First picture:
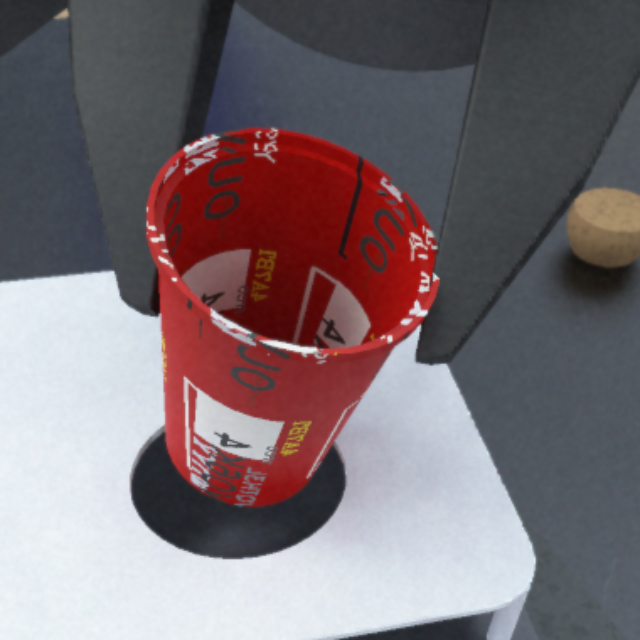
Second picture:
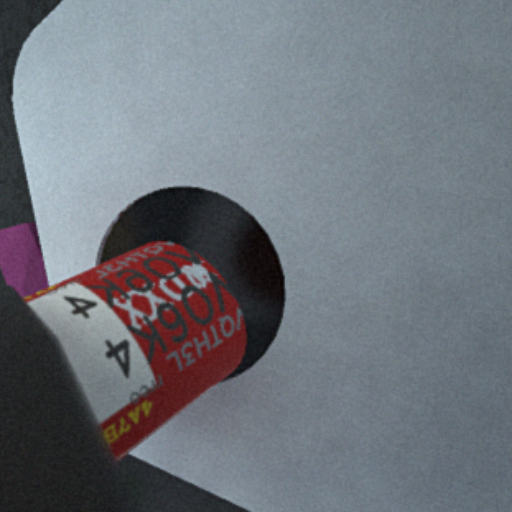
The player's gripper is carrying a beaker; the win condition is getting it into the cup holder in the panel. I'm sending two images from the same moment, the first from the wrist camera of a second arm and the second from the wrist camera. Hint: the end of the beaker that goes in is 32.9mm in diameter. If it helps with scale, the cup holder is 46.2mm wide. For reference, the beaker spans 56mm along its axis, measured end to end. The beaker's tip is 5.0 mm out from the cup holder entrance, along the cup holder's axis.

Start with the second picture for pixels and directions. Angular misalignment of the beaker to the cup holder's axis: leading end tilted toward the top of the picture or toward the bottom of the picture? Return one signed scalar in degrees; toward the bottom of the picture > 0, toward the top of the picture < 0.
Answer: -3
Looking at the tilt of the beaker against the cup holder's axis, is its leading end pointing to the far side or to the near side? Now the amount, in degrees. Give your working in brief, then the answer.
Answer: If it were straight, the beaker would be seen about 39° from end-on
It's seen about 56° from end-on
Its rear end leans 56 - 39 = 17° to the far side, so its leading end points to the near side
Answer: Near side, 17 degrees
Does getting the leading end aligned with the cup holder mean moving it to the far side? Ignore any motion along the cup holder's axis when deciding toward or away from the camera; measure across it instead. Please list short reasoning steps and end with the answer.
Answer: The second picture: leading end at (175, 314), cup holder at (168, 296)
The first picture: leading end at (244, 438), cup holder at (238, 473)
Let g be the gap along the axis, d the offset away from the second picture's camera, and s the offset downward in the second picture
s ≈ 4.3 mm
In the second picture it looks 0.3 mm out along the axis: 0.63 g + 0.78 d - 0.03 s = 0.3
In the first picture it looks 7.3 mm out along the axis: 0.69 g - 0.61 d + 0.38 s = 7.3
Solving: g = 5.1 mm, d = -3.5 mm
Answer: Yes
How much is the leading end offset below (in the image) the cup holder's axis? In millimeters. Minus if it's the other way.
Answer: 4.3
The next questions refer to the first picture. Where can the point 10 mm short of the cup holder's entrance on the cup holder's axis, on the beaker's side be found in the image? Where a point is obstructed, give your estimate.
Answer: (235, 439)
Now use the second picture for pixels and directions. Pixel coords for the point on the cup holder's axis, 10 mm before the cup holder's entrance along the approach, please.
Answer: (140, 310)
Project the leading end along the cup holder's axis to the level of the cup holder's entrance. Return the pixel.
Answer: (189, 306)
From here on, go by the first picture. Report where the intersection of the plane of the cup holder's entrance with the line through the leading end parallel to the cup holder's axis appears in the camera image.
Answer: (245, 455)
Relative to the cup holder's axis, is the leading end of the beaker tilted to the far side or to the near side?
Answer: Far side
